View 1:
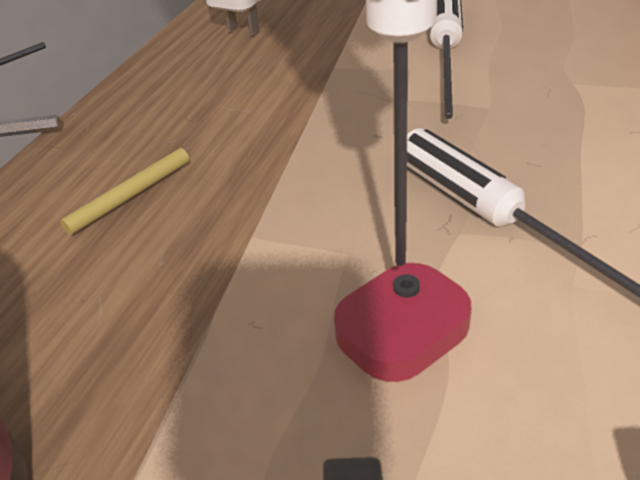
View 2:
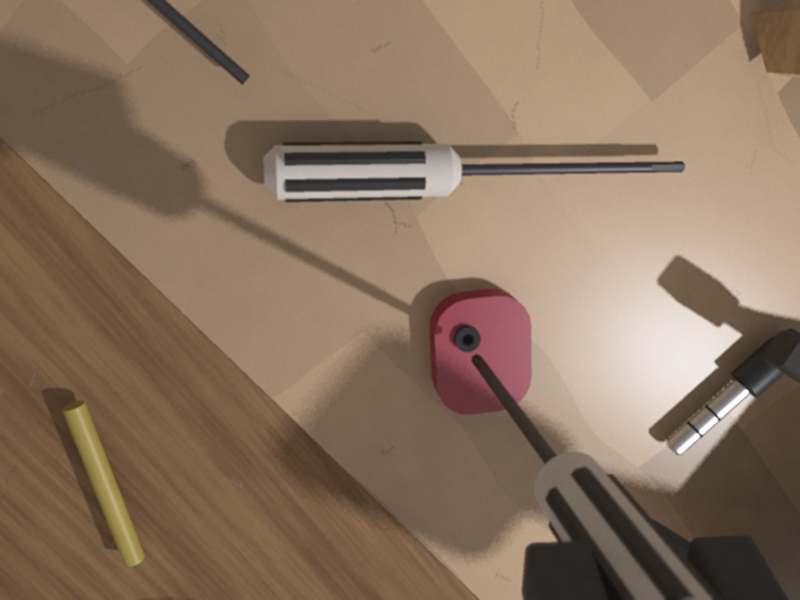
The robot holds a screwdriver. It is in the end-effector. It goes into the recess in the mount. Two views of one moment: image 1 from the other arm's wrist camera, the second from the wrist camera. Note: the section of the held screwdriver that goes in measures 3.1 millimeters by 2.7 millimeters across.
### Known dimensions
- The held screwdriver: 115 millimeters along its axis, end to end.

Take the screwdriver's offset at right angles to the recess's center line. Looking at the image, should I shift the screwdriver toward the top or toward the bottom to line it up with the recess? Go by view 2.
Shift it toward the top of the image.
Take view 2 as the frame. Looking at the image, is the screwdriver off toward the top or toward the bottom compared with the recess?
It's off toward the bottom of the image.
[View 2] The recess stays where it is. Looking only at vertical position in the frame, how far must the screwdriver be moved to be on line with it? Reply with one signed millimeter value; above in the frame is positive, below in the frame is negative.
+2.1 mm
